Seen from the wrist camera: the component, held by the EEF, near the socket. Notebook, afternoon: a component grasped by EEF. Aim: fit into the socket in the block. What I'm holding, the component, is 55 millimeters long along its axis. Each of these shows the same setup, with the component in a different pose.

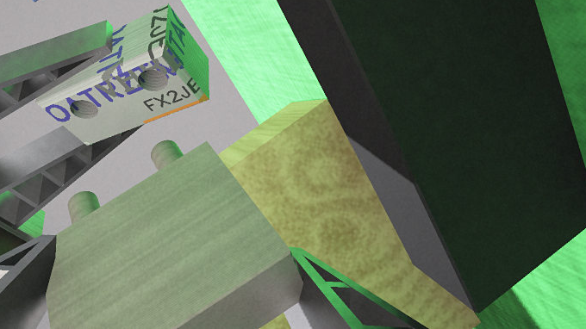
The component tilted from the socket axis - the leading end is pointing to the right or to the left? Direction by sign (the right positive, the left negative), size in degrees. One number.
-19
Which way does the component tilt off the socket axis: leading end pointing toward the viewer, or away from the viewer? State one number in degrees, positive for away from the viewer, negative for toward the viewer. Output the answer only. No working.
21
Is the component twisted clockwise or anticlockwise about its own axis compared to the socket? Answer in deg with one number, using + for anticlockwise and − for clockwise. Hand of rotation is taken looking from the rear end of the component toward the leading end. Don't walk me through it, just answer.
-10
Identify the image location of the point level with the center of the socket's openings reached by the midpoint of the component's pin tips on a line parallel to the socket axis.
(132, 110)

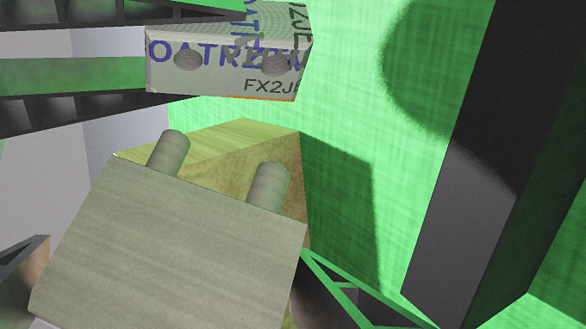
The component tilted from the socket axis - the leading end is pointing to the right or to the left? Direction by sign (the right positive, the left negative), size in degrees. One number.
20
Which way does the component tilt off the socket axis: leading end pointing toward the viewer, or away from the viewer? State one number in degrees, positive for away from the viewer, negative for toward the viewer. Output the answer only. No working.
-5
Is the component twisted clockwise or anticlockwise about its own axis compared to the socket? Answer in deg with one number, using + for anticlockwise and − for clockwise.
4
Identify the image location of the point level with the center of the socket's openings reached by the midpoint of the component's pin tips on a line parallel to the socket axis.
(223, 69)

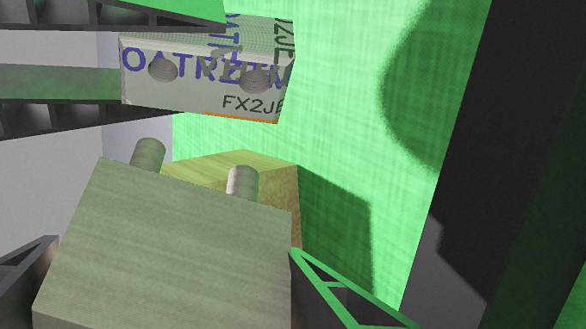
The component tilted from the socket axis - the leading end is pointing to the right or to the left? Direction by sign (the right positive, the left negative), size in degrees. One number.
3
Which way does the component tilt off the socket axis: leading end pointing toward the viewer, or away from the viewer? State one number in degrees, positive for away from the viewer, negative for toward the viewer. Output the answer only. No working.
1
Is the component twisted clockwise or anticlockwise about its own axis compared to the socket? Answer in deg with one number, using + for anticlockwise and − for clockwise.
-9
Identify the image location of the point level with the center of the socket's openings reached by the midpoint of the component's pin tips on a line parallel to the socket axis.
(205, 111)

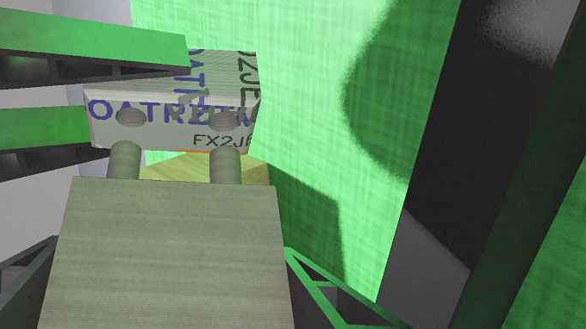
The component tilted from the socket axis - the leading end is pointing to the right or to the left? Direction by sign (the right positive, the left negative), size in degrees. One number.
0
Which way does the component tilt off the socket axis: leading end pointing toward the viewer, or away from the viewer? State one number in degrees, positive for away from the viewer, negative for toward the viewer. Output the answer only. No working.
0
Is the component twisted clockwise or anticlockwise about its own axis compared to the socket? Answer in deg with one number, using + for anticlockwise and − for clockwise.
0
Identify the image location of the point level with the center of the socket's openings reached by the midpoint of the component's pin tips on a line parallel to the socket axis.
(177, 120)
